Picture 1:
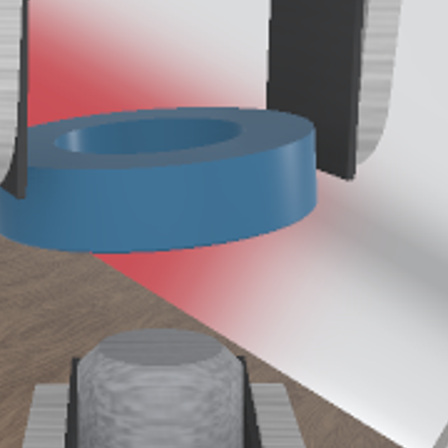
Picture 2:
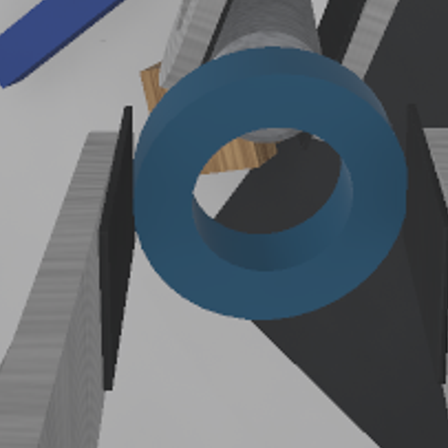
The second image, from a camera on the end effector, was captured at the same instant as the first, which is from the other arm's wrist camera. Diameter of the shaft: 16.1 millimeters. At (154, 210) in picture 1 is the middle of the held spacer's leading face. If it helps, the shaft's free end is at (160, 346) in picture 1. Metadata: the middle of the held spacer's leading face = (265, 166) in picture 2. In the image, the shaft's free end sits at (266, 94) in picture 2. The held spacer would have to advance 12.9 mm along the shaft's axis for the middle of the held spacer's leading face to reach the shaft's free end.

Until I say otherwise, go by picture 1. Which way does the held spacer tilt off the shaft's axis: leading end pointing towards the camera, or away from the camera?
Away
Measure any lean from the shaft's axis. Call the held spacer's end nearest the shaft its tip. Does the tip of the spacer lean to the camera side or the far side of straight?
It leans to the far side, by 2°.
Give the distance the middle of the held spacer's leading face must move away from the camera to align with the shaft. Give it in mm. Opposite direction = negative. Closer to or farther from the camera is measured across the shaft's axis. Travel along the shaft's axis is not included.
-3
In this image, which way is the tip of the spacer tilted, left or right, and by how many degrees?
Right, 4 degrees
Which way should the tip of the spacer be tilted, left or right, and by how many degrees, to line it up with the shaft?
Left, 4 degrees
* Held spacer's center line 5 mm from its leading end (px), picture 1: (151, 160)
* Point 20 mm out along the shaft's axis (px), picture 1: (160, 143)
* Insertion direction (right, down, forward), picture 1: [0.00, 0.99, 0.14]
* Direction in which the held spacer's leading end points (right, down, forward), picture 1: [0.07, 0.98, 0.17]
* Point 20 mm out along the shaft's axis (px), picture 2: (273, 175)
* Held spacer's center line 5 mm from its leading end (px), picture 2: (270, 188)
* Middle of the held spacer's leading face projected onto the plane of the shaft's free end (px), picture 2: (261, 115)
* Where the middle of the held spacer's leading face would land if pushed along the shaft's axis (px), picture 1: (154, 337)
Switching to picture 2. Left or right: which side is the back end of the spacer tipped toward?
Right
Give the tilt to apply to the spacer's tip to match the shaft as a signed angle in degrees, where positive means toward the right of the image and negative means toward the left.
+4°
